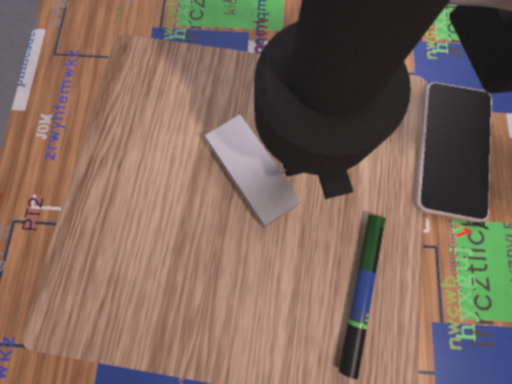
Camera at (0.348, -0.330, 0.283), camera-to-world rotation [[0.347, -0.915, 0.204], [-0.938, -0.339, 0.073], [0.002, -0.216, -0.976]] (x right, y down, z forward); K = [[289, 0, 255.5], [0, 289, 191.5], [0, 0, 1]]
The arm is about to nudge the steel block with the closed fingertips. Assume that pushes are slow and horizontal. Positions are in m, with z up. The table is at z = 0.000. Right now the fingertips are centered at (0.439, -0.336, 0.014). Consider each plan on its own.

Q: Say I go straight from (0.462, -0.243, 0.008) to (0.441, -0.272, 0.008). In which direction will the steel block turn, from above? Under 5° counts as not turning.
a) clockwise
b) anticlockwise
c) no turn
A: c

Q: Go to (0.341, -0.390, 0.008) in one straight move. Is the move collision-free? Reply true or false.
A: false

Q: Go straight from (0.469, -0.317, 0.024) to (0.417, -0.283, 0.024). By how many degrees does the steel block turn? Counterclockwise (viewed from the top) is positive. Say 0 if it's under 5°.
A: 40

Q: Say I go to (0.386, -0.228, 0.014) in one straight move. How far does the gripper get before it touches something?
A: About 0.007 m

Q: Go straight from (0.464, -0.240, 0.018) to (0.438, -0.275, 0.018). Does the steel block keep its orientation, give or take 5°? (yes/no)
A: yes

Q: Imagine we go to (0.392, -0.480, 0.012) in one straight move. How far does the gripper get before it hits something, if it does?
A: About 0.077 m

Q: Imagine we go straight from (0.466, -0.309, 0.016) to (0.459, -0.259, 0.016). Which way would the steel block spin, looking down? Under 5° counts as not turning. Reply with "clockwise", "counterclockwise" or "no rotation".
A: counterclockwise
